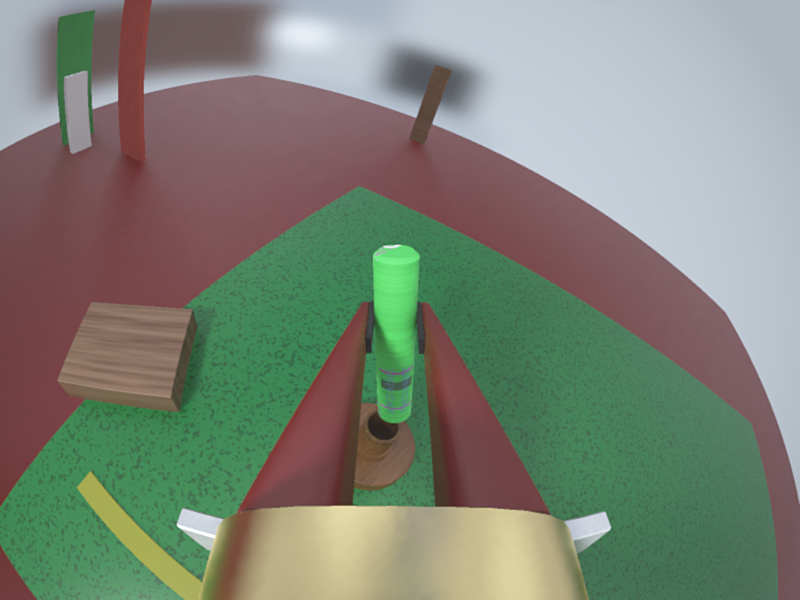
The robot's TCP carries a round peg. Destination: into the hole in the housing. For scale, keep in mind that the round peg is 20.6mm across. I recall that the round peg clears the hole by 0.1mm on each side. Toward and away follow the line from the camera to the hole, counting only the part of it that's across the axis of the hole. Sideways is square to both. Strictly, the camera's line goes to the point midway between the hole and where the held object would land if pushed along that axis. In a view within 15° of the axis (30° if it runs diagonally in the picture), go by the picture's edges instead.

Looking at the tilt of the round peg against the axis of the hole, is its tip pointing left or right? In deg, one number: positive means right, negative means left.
20
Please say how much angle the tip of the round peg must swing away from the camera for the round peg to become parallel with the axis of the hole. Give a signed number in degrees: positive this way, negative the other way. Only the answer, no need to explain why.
5
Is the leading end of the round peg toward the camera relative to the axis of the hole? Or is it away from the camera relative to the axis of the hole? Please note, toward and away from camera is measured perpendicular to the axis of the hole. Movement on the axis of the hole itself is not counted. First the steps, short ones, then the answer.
Tip at x=394, y=412, hole at x=383, y=425
Gap along the axis ≈ 12.9 mm
Pushed straight in, it lands at x=389, y=420
Its miss has a component of 7.2 px away from the camera
Scale that way ≈ 1.32 px/mm
Offset = 7.2 / 1.32 = 5.5 mm
So: away
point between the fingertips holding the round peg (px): x=395, y=308
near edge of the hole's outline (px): x=375, y=437
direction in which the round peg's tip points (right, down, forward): [-0.02, 0.85, 0.53]
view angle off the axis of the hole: 28°
